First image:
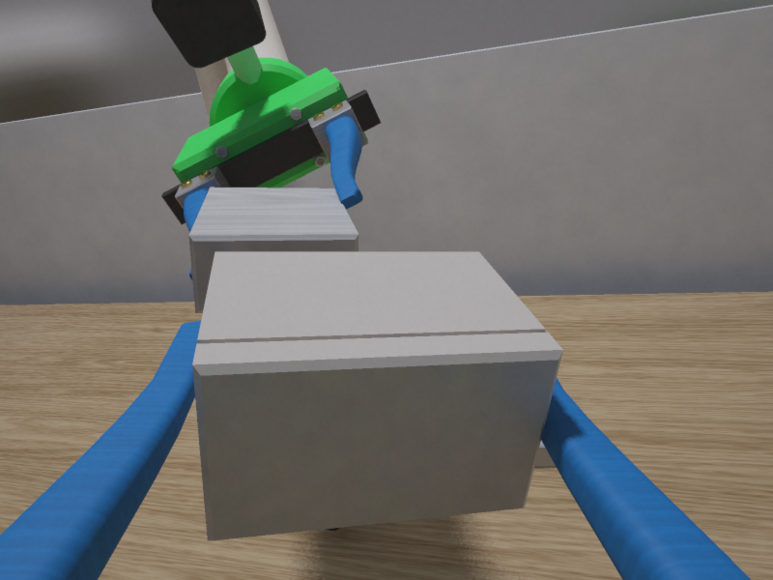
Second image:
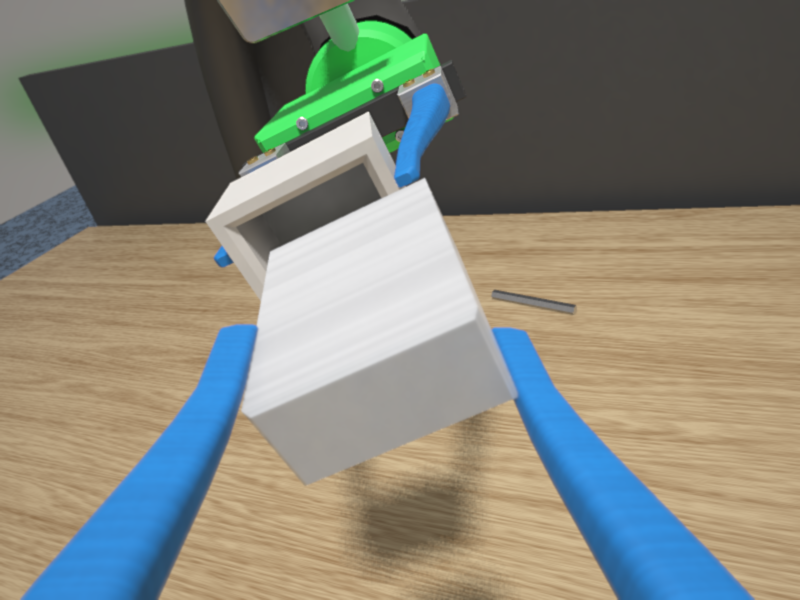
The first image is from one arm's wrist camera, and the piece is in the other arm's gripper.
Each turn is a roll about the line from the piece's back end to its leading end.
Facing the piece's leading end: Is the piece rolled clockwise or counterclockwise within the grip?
clockwise
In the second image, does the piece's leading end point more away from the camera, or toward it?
away
